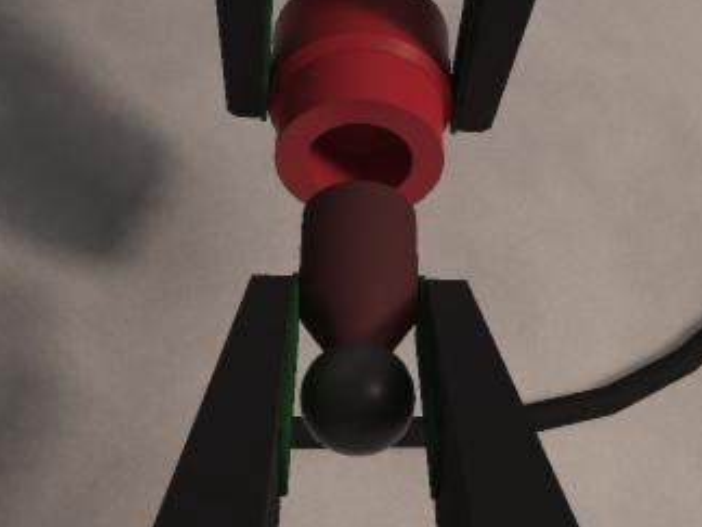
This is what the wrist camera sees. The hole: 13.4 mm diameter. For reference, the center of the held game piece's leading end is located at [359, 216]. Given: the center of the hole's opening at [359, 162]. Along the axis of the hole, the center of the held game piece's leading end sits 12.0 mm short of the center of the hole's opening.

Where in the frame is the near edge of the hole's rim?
[359, 123]
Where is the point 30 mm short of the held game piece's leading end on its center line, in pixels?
[357, 443]
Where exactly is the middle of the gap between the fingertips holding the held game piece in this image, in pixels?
[357, 303]
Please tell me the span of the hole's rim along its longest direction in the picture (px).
107 px
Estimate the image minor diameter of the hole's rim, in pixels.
75 px
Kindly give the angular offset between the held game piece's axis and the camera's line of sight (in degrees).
48°
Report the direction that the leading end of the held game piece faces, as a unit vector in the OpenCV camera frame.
[0.01, -0.77, 0.64]
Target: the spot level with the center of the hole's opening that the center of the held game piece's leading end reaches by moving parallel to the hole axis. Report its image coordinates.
[360, 143]
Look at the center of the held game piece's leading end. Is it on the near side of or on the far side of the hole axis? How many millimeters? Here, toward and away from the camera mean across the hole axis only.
near side, 3 mm
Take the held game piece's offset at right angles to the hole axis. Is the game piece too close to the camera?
Yes.
